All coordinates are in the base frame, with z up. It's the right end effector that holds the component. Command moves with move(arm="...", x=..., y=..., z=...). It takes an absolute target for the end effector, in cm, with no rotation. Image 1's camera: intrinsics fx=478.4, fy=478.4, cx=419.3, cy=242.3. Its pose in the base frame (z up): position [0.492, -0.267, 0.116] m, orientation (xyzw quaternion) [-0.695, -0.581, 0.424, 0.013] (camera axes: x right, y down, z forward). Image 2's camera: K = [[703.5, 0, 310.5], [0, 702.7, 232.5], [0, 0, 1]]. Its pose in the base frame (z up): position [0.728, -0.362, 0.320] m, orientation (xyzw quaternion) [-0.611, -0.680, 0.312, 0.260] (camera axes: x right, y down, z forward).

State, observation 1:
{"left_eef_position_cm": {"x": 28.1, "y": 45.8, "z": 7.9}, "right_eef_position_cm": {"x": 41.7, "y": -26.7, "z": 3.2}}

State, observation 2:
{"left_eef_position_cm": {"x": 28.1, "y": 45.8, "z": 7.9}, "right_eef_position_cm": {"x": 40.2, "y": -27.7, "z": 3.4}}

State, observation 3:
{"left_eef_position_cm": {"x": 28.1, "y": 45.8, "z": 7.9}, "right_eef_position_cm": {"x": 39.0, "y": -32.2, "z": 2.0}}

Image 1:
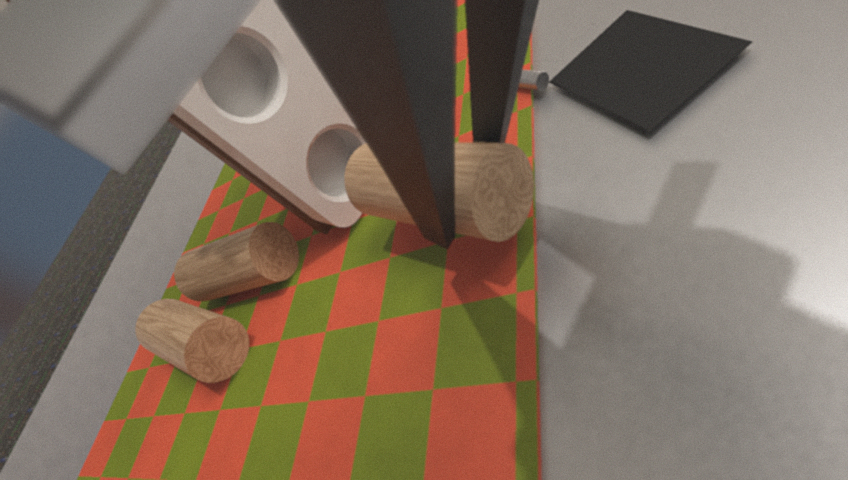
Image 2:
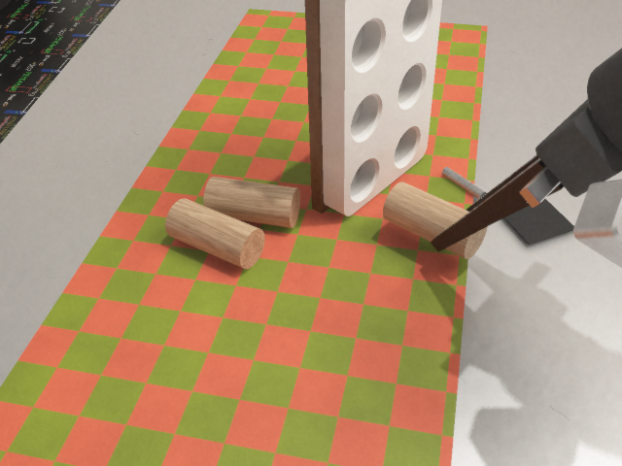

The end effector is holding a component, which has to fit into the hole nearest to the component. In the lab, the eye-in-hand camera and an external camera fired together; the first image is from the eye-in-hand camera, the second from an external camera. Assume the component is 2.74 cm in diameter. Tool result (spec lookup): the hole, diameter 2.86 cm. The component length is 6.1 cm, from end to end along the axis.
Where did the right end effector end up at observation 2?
{"x": 40.2, "y": -27.7, "z": 3.4}
